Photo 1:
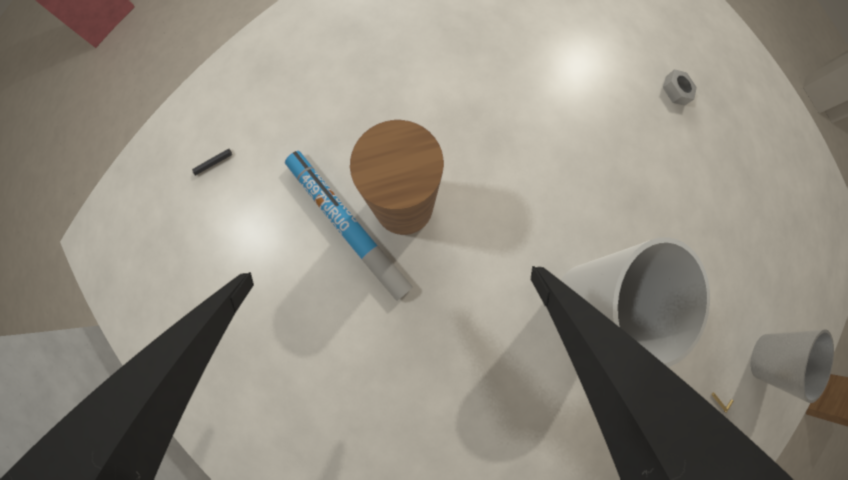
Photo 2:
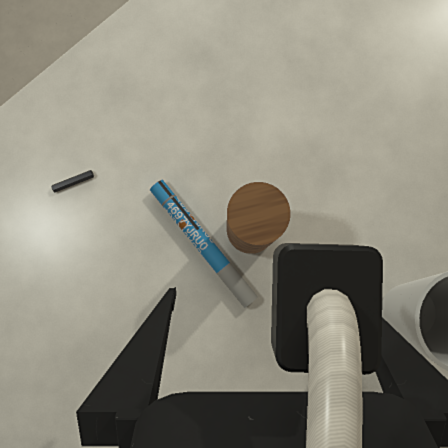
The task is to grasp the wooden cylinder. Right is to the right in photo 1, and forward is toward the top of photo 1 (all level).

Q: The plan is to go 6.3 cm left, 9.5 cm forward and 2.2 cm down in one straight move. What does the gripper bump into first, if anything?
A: Nothing
